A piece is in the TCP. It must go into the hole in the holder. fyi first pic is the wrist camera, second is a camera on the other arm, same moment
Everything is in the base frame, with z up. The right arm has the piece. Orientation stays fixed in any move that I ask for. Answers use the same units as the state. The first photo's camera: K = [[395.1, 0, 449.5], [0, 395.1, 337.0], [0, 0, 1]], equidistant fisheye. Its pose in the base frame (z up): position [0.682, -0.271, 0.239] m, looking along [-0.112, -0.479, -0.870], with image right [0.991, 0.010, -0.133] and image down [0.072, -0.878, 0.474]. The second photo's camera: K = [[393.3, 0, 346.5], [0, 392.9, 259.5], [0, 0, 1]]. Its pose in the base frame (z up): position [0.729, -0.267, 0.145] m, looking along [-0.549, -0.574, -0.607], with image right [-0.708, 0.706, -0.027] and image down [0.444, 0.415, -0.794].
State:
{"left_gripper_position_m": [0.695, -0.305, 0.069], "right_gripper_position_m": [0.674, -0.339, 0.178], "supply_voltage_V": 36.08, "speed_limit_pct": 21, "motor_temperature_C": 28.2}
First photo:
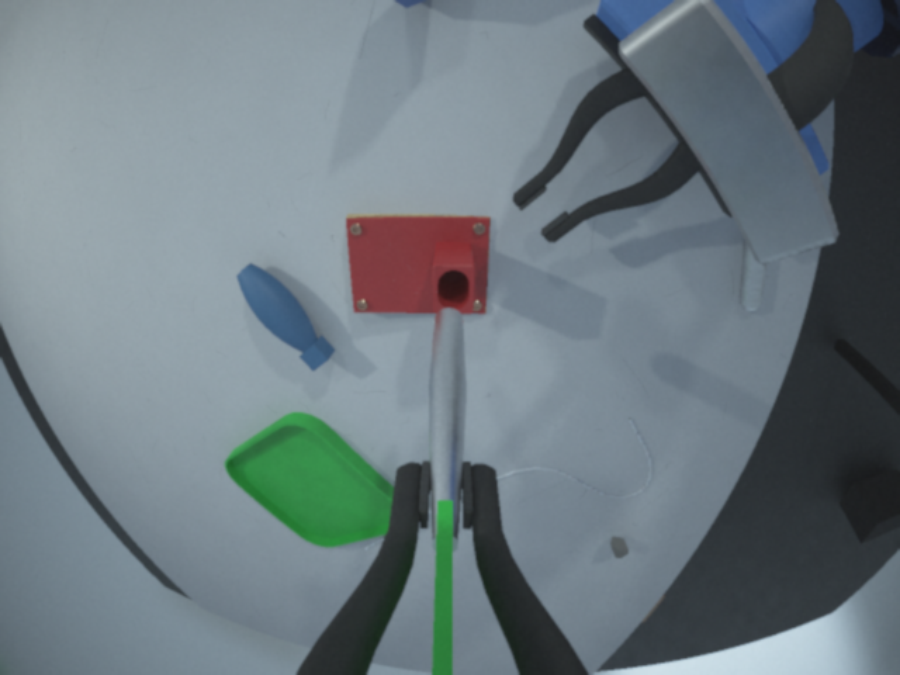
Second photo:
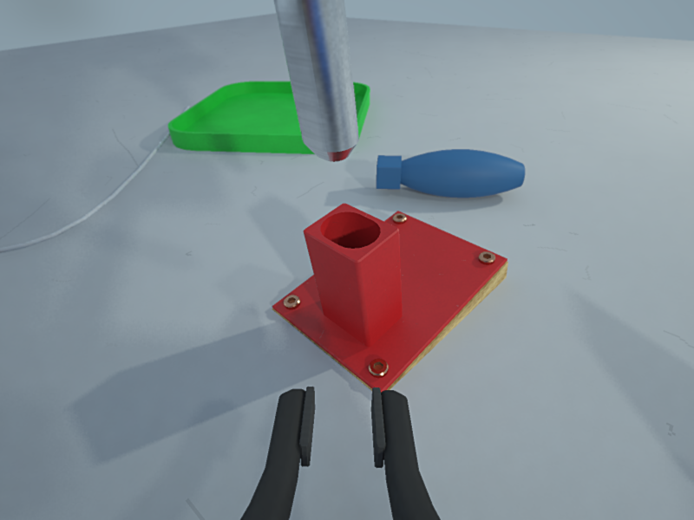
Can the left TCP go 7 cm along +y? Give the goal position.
[0.695, -0.235, 0.069]
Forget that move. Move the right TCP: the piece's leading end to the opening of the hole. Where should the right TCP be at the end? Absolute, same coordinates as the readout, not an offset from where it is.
[0.673, -0.334, 0.157]
